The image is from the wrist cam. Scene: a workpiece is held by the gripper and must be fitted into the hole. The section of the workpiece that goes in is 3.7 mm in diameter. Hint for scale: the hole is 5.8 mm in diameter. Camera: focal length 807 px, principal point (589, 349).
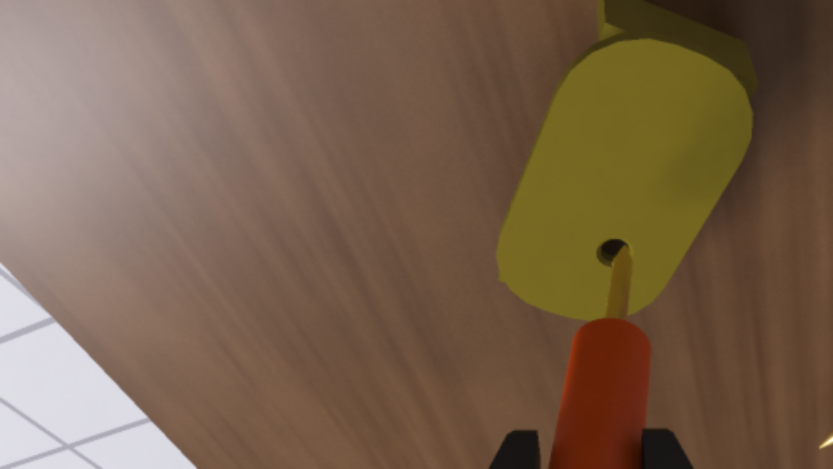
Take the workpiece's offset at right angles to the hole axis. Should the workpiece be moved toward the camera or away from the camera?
away from the camera

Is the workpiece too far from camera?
No

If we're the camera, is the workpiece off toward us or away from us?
toward us

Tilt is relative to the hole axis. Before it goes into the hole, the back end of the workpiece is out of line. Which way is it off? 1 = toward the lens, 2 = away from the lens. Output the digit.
1

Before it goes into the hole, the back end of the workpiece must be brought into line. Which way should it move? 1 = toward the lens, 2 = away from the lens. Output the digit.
2

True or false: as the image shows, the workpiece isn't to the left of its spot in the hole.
True

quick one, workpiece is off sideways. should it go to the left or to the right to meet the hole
to the left

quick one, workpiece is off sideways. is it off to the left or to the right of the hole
to the right

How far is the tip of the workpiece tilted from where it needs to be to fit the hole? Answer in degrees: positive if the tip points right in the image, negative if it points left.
+6°

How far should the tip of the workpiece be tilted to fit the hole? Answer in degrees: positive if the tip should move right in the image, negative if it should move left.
-6°
